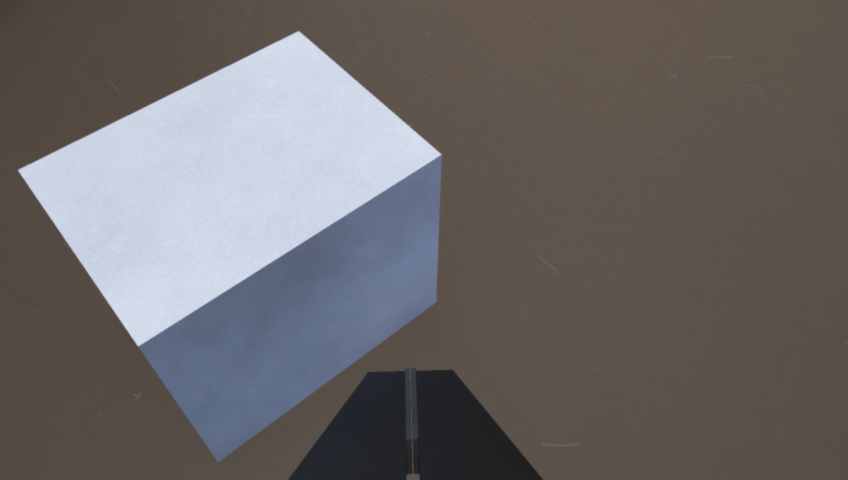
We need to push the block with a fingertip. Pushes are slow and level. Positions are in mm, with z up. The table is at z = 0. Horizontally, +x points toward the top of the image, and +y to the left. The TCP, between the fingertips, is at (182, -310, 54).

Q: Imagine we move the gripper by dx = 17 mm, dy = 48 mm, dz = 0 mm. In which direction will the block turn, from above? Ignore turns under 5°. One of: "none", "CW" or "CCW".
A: CW
